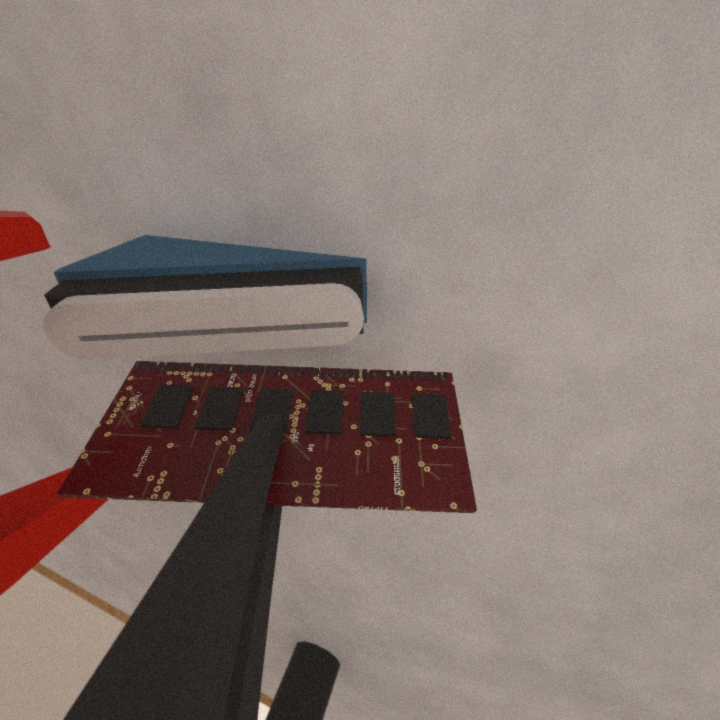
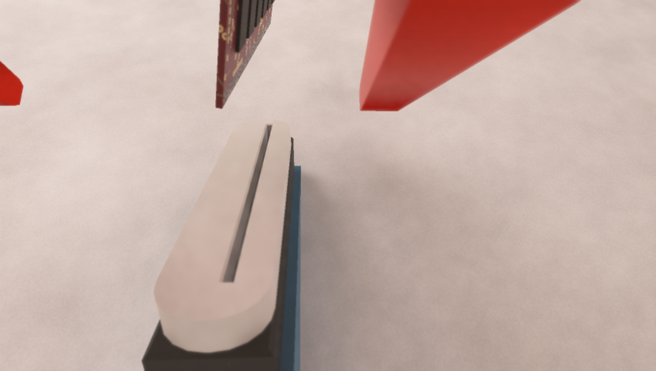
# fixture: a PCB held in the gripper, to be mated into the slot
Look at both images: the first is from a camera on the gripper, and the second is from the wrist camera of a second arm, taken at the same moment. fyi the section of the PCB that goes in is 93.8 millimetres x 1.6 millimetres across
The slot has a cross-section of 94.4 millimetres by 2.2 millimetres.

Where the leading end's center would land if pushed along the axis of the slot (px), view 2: [257, 139]
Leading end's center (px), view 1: [294, 367]
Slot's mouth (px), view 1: [216, 332]
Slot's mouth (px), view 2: [256, 174]
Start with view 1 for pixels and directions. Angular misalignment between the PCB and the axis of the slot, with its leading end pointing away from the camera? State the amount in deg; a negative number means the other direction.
-12
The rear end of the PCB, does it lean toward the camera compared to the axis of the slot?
No
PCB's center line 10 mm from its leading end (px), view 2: [254, 21]
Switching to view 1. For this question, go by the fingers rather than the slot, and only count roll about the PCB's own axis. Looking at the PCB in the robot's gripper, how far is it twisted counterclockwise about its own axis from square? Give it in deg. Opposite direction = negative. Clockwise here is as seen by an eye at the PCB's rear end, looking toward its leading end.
-1
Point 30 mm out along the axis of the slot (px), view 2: [247, 69]
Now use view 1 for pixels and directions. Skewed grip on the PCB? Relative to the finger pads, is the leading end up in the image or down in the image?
Up
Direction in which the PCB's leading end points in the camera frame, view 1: [0.03, -0.70, 0.72]
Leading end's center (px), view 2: [251, 53]
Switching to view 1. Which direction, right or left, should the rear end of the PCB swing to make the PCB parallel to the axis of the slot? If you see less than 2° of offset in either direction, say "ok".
Right
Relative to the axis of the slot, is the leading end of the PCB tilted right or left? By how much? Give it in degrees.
Right, 3°
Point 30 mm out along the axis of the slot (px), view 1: [195, 382]
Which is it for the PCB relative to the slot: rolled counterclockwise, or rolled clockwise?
Clockwise
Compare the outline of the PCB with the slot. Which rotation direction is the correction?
Counterclockwise
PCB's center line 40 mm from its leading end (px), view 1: [268, 492]
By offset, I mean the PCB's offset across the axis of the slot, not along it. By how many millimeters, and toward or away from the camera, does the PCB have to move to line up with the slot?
13 mm away from the camera.
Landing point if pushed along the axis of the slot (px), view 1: [298, 321]
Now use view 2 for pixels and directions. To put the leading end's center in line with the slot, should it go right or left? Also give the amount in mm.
Left, 1 mm
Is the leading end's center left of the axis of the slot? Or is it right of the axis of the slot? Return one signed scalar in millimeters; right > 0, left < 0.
1
